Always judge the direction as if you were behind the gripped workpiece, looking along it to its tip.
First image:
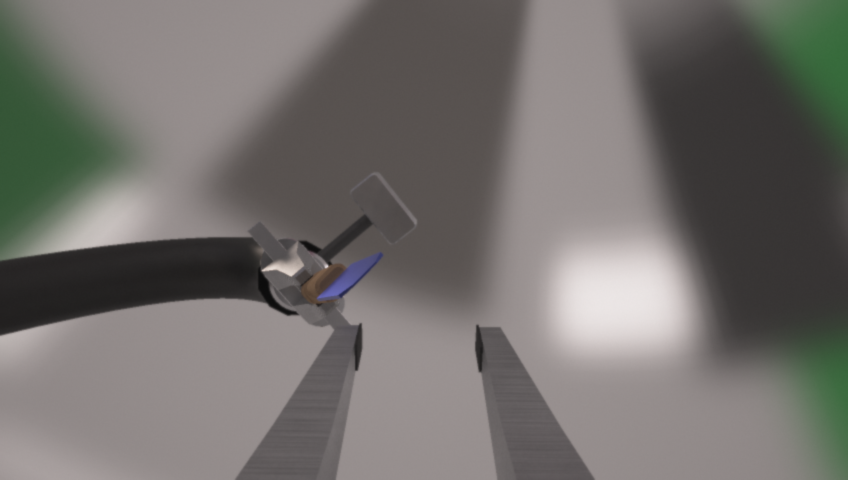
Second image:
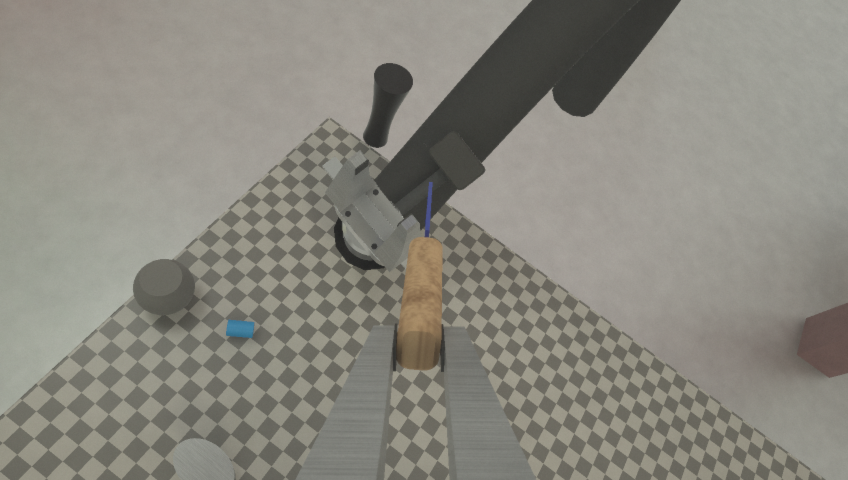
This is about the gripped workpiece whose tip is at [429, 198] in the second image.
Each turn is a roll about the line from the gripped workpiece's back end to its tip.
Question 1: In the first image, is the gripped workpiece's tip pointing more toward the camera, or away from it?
toward

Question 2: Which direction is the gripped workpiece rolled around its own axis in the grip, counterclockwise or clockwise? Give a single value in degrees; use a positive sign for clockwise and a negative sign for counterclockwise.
4

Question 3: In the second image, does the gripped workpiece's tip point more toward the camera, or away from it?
away
